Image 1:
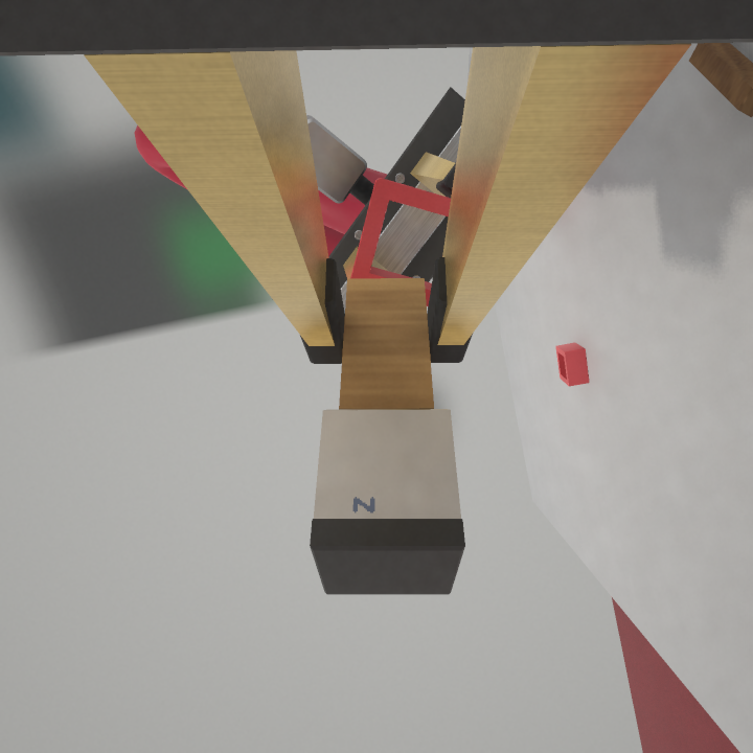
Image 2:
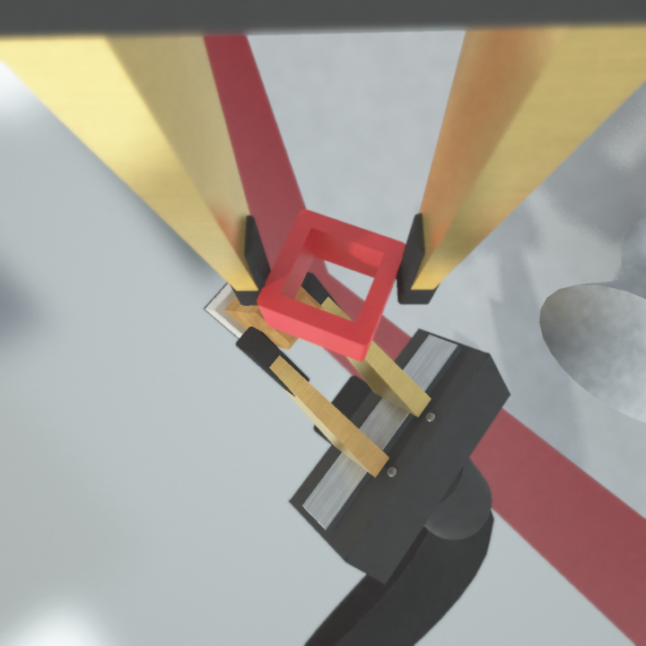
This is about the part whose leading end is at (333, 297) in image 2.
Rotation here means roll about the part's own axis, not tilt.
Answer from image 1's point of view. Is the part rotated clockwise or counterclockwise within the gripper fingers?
Counterclockwise
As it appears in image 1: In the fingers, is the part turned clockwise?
No
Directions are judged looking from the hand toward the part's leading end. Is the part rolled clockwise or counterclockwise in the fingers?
Clockwise
